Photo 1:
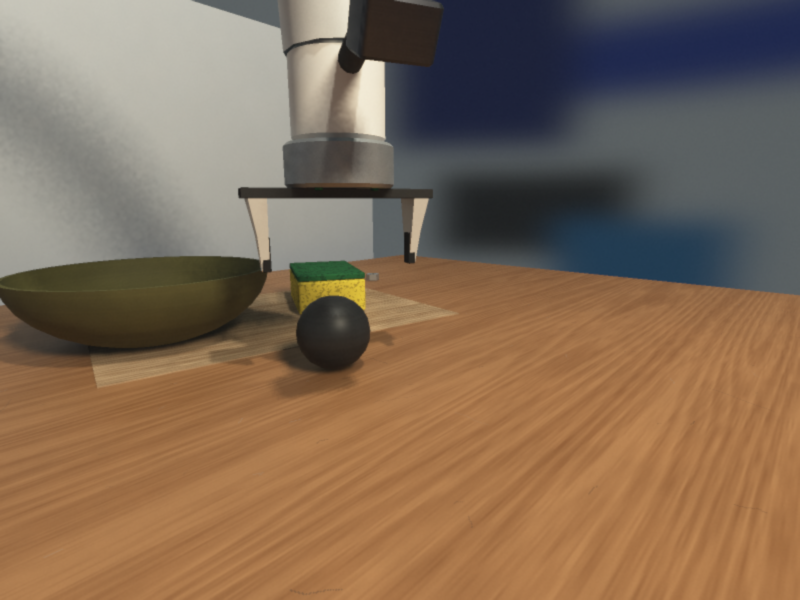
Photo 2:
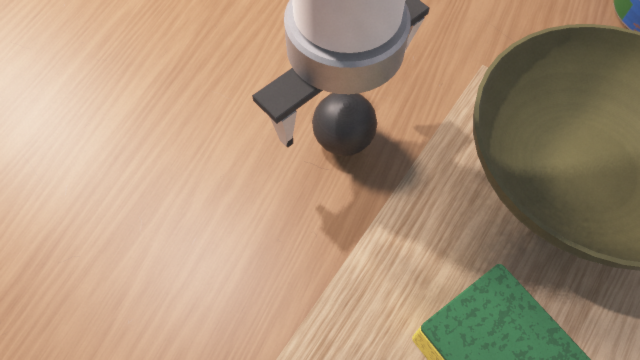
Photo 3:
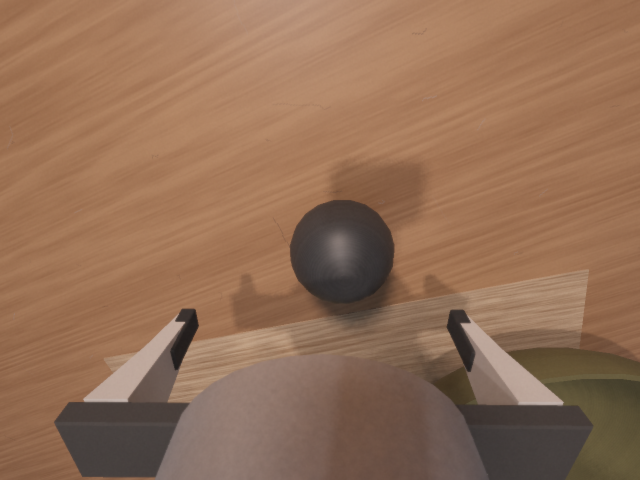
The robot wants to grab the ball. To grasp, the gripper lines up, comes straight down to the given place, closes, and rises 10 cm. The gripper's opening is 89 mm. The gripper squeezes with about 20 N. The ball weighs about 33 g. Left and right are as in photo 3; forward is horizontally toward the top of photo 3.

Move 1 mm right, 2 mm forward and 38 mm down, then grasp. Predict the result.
It's held firmly, and lifts cleanly.

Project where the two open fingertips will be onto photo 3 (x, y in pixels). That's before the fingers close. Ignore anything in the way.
[225, 260] and [422, 261]

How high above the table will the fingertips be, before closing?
26 mm

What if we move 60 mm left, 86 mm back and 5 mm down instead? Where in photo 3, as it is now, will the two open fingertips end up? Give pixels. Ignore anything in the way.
[105, 451] and [290, 452]

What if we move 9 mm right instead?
[223, 317] and [473, 318]
